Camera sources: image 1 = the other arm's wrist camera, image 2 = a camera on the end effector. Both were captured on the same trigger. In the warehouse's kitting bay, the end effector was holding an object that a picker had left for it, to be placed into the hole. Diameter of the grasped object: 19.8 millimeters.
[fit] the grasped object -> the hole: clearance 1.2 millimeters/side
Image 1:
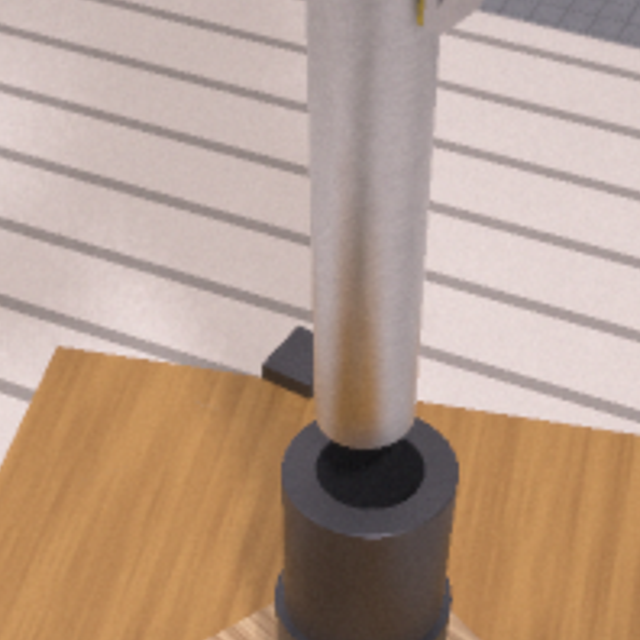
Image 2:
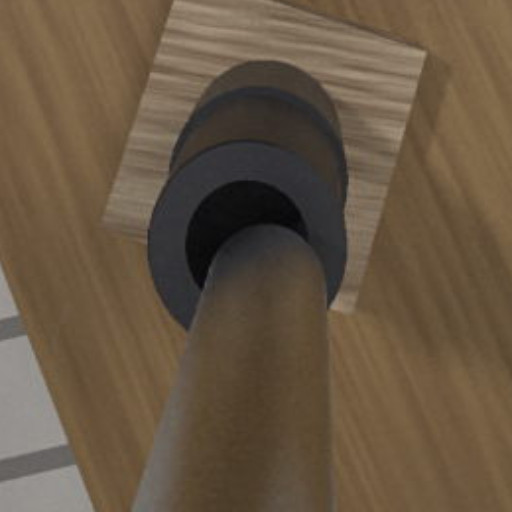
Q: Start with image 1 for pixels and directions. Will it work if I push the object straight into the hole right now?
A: Not yet. Tilt the object's back end 2° to the far side, pivoting on its leading end. Move the object 1.6 mm right and 4.5 mm to the near side. Then push it straight in.
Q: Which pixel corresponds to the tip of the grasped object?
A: (365, 410)
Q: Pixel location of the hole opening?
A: (370, 468)
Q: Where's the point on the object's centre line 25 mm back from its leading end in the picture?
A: (367, 313)
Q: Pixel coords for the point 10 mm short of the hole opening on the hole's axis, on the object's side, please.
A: (372, 432)
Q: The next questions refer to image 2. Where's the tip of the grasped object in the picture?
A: (266, 288)
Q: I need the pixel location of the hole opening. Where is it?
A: (247, 245)
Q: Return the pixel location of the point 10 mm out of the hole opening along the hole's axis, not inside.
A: (243, 266)
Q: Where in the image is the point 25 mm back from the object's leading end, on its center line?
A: (257, 352)
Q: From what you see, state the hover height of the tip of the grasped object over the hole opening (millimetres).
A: 11.3
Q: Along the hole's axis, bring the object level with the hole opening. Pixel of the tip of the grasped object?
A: (268, 262)
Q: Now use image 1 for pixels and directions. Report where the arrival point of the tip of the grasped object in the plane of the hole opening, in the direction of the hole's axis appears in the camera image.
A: (363, 451)
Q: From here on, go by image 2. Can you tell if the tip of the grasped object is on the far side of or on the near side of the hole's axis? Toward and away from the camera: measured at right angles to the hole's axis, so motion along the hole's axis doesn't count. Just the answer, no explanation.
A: Far side
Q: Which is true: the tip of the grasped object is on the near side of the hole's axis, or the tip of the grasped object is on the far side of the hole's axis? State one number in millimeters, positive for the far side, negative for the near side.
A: 2.3
